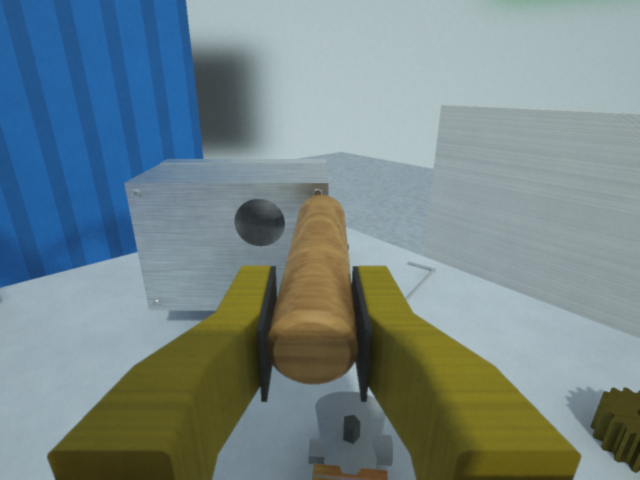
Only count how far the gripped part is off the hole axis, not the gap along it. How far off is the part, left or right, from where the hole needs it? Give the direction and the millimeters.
29.7 mm right
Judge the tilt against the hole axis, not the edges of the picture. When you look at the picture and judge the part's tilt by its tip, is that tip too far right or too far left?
The tip is too far right.
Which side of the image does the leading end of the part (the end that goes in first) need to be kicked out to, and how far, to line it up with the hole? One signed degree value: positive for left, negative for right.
2°
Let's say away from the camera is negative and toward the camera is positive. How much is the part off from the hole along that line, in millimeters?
+17.6 mm
